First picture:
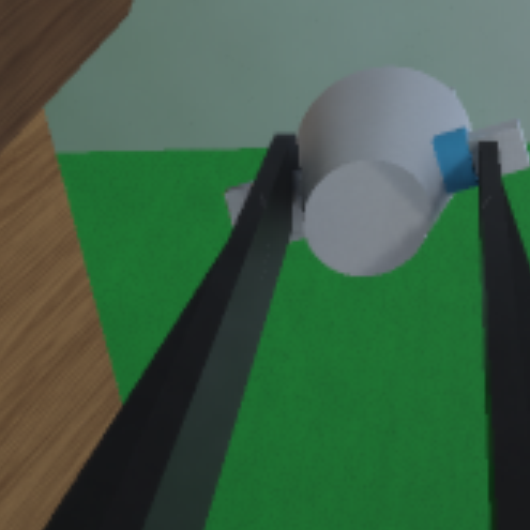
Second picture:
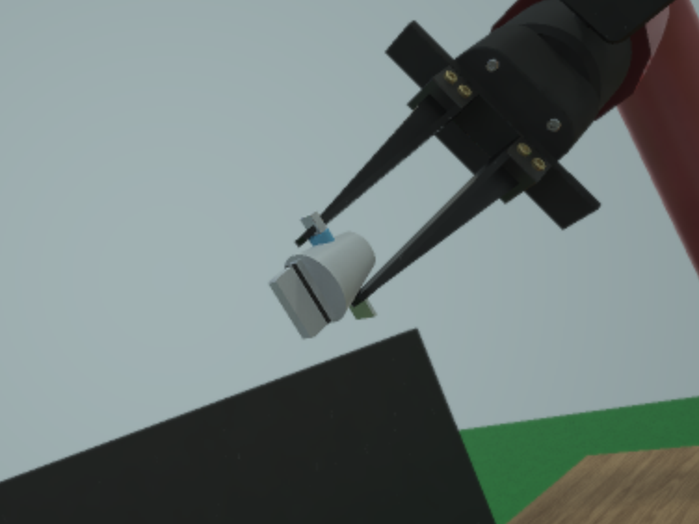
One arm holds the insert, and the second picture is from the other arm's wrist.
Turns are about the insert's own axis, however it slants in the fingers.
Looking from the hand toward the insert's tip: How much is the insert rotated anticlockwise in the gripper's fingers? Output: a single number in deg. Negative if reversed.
16.1
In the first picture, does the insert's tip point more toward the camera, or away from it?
away
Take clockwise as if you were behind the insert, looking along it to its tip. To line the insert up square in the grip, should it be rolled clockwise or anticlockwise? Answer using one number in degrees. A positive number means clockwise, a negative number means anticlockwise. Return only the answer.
16.1
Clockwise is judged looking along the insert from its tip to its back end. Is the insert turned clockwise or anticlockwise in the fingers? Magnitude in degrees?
clockwise, 16.1°
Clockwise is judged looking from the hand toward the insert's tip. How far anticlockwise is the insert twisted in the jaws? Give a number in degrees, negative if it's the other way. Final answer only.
16.1
